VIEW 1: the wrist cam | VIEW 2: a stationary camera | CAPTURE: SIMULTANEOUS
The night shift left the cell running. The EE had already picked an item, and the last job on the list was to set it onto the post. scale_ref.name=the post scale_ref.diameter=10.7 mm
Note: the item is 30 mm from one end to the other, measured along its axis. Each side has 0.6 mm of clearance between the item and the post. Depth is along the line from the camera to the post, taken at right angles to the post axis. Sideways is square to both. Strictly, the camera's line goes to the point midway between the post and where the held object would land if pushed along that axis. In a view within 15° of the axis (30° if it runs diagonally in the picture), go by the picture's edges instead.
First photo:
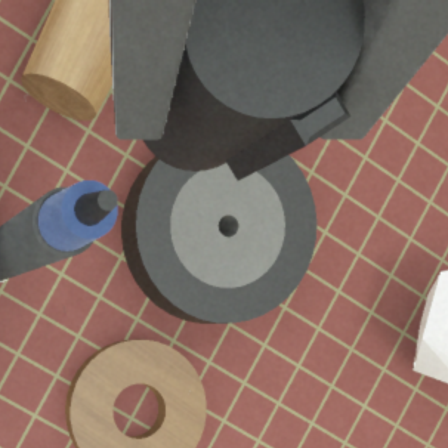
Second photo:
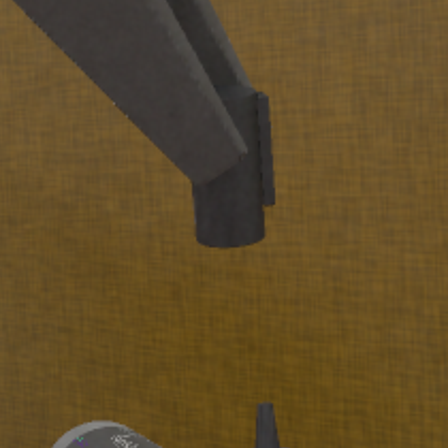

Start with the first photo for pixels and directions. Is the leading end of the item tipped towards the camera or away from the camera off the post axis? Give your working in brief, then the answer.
If it were straight, the item would be seen about 26° from end-on
It's seen about 16° from end-on
Its tail end leans 26 - 16 = 10° towards the camera, so its leading end points away from the camera
So: Away

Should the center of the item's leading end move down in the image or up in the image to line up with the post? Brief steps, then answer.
Leading end at [196, 107], post at [107, 200]
Gap along the axis ≈ 34.6 mm
Pushed straight on, it lands at [107, 165]
Its miss has a component of 29.9 px up in the image
Scale that way ≈ 6.59 px/mm
Offset = 29.9 / 6.59 = 4.5 mm
So: Down

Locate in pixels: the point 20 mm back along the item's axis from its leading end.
[241, 60]

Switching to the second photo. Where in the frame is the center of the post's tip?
[264, 403]

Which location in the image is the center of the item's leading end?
[230, 238]

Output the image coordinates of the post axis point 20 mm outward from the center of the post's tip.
[259, 308]

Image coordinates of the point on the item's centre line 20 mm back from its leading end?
[223, 143]

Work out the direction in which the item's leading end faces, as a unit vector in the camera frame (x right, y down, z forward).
[0.03, 0.95, 0.32]

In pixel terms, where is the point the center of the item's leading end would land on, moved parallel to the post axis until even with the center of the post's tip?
[240, 404]
